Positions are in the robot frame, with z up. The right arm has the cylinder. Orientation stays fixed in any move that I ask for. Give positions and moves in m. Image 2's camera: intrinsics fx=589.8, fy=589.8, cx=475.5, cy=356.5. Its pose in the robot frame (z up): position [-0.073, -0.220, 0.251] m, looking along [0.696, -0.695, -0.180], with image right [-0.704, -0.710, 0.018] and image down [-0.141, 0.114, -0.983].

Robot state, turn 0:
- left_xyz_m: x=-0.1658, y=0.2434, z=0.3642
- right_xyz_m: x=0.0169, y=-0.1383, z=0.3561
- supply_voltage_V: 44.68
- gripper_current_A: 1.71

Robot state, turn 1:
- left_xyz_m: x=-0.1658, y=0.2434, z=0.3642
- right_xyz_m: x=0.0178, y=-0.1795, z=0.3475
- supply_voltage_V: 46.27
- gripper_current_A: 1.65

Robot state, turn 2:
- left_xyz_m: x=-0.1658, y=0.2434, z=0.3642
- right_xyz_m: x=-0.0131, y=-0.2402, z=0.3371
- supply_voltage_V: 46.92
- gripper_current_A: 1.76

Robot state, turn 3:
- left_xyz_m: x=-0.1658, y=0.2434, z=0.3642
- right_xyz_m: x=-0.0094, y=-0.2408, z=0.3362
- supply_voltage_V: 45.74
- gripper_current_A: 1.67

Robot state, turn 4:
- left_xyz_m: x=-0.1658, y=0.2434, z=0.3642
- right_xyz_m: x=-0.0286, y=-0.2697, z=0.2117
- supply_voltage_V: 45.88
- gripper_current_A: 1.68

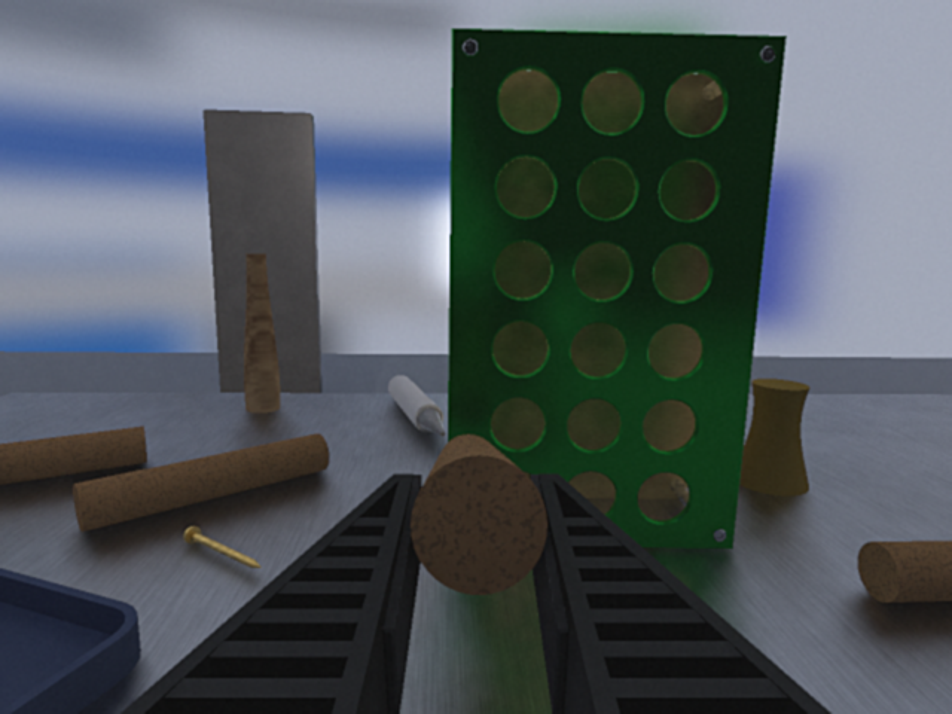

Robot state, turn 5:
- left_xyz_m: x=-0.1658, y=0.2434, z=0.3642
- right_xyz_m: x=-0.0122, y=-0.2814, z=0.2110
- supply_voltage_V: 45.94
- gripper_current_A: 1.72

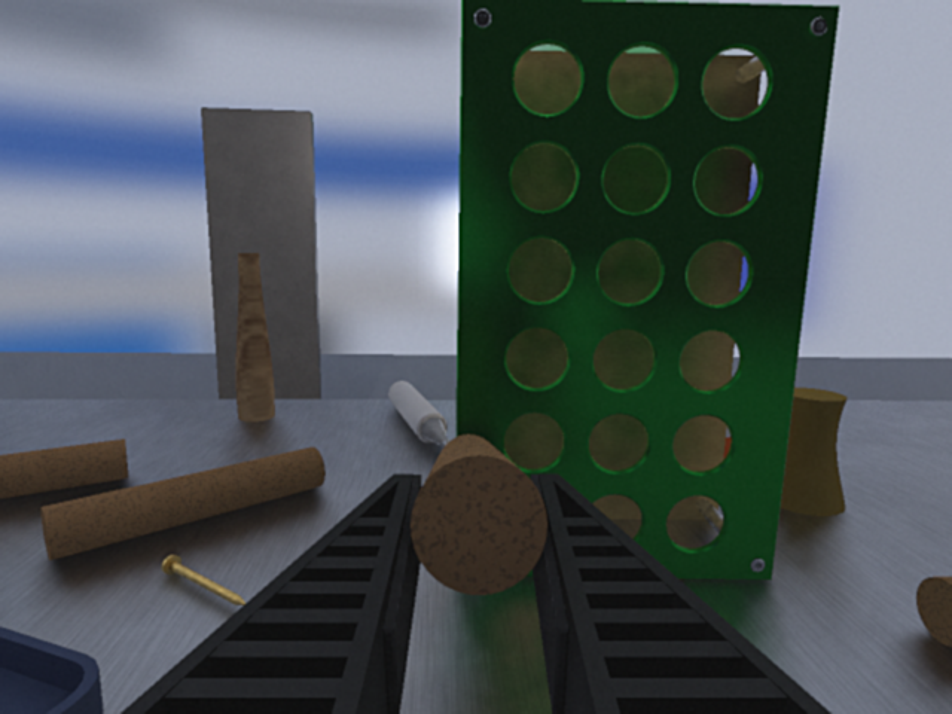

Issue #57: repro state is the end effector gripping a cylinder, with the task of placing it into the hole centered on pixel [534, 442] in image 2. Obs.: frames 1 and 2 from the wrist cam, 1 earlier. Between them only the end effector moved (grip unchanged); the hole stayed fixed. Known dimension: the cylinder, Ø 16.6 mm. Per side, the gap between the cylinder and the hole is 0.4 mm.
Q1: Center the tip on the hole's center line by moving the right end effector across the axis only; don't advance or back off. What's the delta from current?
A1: x=-0.0132, y=-0.0135, z=0.0037

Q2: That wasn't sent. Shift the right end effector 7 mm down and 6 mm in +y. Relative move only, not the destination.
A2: x=0.0000, y=0.0060, z=-0.0070
